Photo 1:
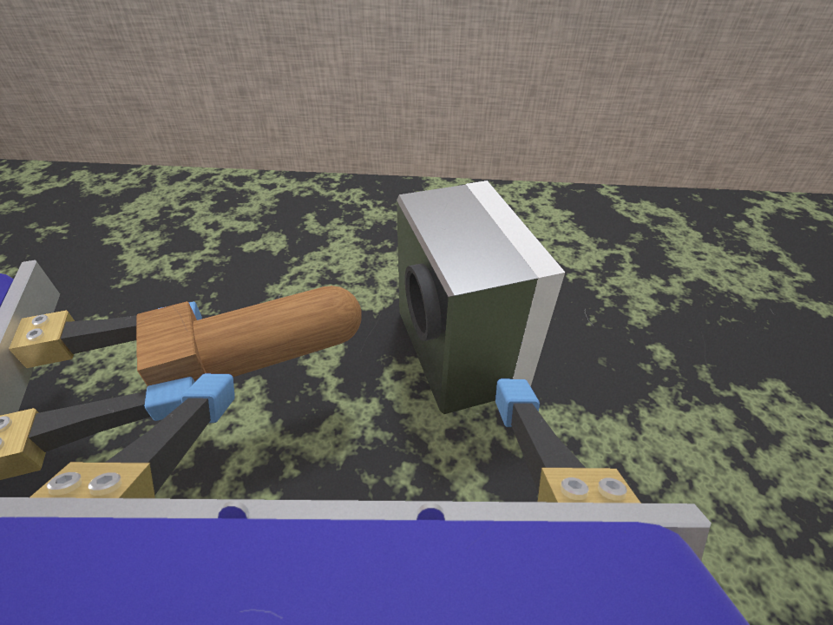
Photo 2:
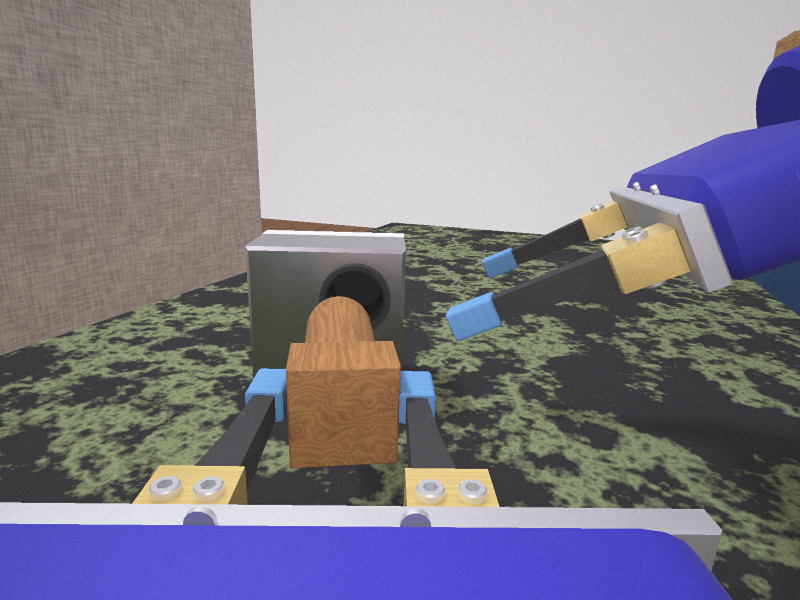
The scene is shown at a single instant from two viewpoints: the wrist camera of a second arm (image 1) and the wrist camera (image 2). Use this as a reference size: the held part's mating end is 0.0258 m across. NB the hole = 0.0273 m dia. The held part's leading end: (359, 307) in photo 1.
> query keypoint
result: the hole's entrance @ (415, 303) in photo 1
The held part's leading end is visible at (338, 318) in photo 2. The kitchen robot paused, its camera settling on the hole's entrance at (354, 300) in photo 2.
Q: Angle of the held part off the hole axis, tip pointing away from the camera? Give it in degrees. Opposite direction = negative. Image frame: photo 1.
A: 5

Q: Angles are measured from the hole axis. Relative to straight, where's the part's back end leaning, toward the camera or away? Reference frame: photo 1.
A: It's leaning toward the camera.

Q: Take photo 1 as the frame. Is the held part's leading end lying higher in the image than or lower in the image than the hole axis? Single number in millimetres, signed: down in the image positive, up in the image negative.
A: -3.4

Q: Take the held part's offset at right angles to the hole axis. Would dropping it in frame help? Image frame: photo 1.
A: Yes

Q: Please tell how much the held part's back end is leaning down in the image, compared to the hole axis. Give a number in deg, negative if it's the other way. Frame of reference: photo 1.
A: 4

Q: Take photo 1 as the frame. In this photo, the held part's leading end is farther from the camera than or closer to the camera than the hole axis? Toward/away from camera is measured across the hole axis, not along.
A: Farther
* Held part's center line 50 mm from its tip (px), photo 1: (243, 341)
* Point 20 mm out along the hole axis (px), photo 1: (371, 312)
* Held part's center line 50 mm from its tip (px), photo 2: (341, 366)
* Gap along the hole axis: 24.2 mm
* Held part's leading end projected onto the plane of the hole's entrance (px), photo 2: (343, 301)
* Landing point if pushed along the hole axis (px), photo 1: (412, 296)

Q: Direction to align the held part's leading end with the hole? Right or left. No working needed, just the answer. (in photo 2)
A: Right

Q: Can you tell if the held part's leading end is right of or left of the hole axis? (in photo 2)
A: Left
